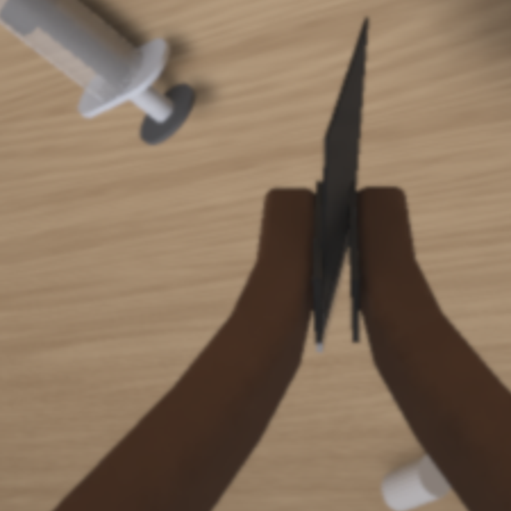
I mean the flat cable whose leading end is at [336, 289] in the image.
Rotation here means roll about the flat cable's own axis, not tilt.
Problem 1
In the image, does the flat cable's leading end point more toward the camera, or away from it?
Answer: Away
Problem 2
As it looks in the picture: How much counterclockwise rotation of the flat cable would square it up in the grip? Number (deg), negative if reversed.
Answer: +14
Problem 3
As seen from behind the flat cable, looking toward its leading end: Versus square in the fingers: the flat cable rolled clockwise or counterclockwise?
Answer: Clockwise
